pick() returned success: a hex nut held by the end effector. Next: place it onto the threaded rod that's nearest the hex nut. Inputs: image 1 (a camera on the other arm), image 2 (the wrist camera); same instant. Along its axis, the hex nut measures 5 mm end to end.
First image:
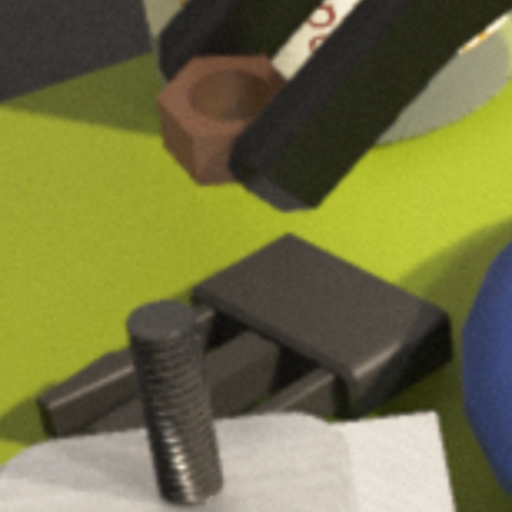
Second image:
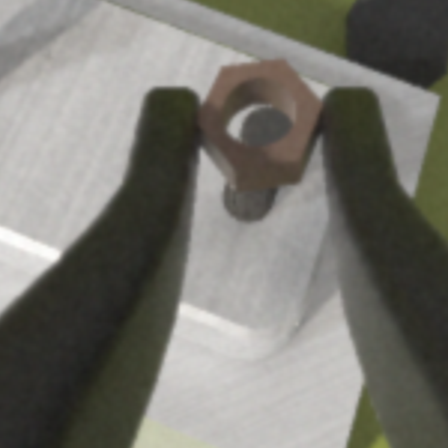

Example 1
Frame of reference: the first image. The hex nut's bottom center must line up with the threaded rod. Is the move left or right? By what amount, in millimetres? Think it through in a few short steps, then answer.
Bottom at (234, 147), threaded rod at (160, 318)
Gap along the axis ≈ 15.2 mm
Pushed straight on, it lands at (258, 308)
Its miss has a component of 99.2 px right
Scale that way ≈ 12.15 px/mm
Offset = 99.2 / 12.15 = 8.2 mm
Answer: left, 8.2 mm

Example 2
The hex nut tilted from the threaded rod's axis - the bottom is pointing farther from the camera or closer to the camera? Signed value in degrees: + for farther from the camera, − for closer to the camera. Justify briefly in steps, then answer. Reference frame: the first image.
If it were straight, the hex nut would be seen about 61° from end-on
It's seen about 51° from end-on
Its upper end leans 61 - 51 = 10° closer to the camera, so its bottom points farther from the camera
Answer: +10

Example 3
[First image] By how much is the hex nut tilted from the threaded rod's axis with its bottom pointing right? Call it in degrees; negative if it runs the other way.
-2
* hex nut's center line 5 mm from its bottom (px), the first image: (229, 96)
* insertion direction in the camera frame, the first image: [0.03, 0.75, 0.66]
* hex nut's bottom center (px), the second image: (261, 138)
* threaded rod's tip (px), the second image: (269, 131)
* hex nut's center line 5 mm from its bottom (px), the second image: (259, 112)
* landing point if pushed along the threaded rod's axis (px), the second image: (240, 203)

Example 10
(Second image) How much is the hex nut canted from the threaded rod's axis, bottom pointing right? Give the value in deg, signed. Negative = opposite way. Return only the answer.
+10
